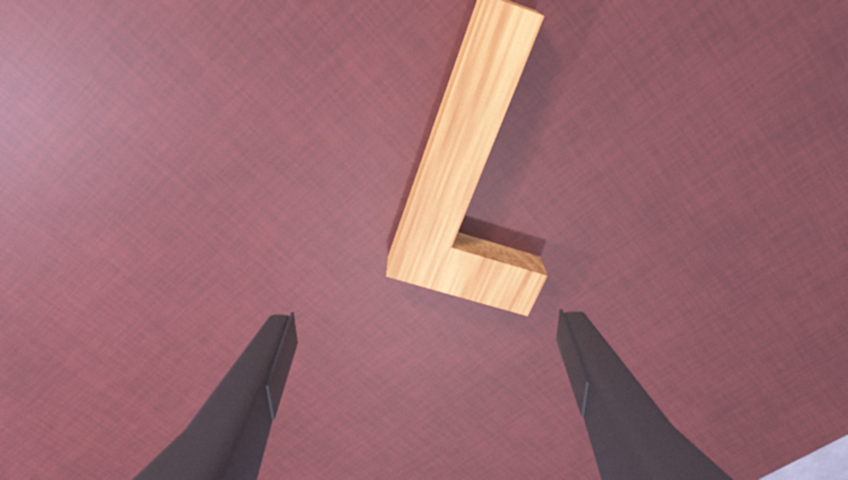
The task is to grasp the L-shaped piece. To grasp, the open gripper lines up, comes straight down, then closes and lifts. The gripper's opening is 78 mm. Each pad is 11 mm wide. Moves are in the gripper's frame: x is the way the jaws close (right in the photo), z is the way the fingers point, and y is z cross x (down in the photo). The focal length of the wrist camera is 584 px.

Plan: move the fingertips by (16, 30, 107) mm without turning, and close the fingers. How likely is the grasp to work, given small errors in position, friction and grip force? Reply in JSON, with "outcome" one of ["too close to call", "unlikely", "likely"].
{"outcome": "likely"}

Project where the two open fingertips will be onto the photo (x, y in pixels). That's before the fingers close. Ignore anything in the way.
(377, 245) and (538, 243)
